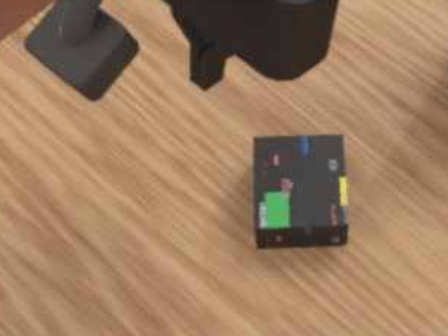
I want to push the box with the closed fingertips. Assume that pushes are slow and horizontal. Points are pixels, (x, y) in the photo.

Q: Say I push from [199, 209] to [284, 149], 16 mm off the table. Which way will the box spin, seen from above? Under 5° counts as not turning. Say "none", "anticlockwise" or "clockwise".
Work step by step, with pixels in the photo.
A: In the photo, it goes mostly right.
The center of mass is at [299, 191].
The push's line passes above the center of mass.
Pushing right, above the center of mass, turns it clockwise.
Answer: clockwise
